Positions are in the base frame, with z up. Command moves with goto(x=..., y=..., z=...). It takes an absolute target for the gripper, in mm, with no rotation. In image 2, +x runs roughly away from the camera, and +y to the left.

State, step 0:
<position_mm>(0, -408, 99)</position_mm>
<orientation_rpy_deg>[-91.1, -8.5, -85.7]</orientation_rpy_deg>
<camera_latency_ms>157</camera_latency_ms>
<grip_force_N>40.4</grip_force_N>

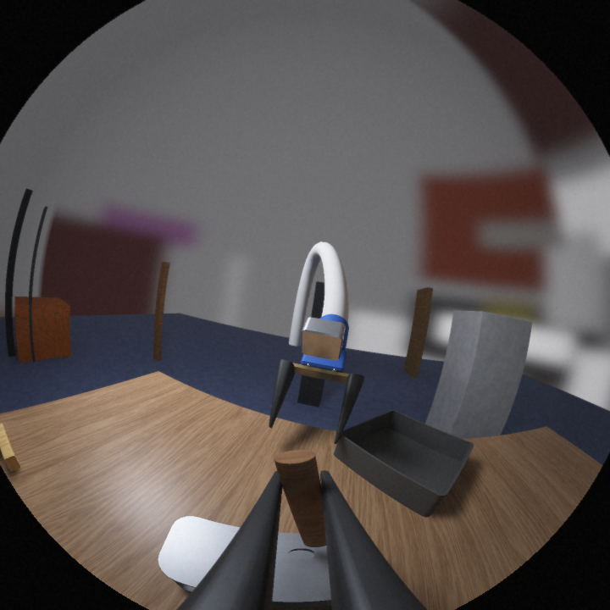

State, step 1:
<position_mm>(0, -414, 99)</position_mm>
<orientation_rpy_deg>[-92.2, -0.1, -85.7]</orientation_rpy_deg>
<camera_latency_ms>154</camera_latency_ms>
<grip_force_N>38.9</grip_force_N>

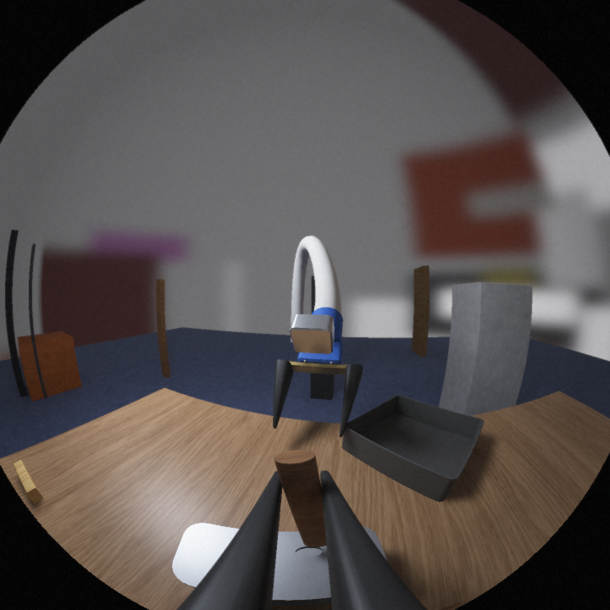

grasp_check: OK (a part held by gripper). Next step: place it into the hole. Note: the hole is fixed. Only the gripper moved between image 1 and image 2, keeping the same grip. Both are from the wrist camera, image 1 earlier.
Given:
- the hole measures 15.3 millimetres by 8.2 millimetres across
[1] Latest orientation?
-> [-92.2, -0.1, -85.7]

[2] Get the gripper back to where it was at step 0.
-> goto(x=0, y=-408, z=99)
